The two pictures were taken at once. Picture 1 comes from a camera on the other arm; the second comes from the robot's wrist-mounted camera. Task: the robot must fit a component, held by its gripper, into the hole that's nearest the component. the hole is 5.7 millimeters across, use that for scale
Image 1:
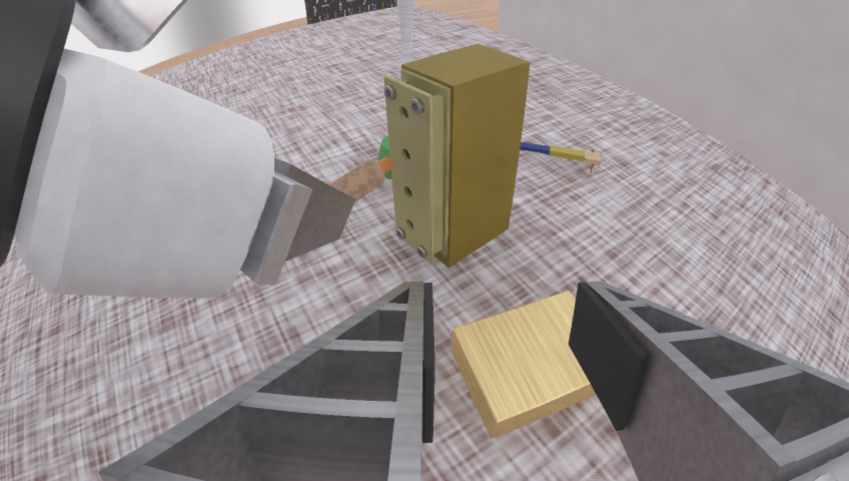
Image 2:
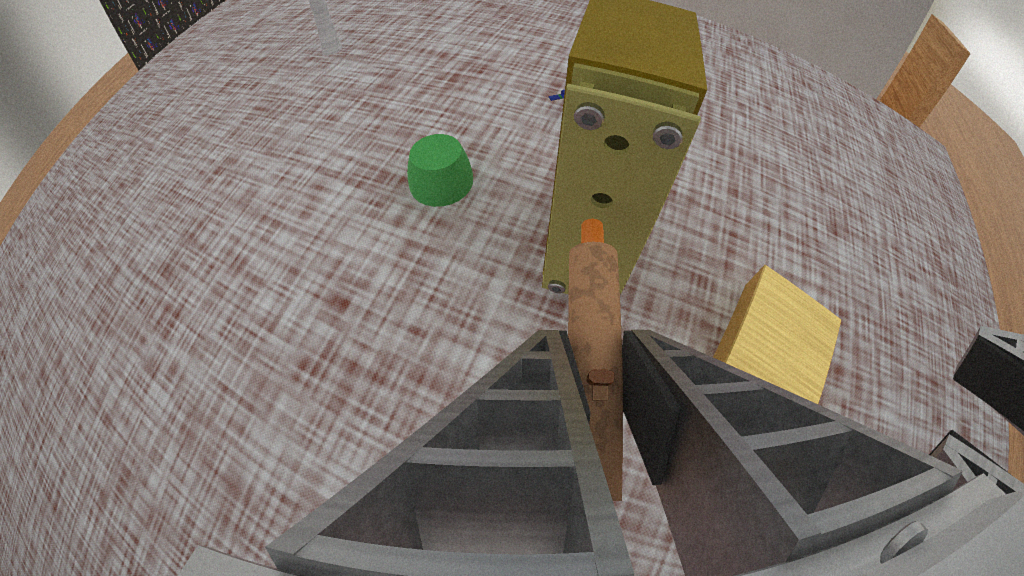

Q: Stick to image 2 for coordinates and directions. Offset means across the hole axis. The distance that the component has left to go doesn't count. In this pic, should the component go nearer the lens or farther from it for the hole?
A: Nearer
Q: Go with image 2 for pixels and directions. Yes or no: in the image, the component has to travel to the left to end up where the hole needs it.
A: No
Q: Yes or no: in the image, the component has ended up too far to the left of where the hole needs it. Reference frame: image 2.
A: Yes
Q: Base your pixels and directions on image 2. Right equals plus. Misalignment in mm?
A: -1.2 mm
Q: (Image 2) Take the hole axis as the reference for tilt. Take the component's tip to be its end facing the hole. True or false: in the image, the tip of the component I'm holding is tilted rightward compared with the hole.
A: False
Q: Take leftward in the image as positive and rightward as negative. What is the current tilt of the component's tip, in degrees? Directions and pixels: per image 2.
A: 11°
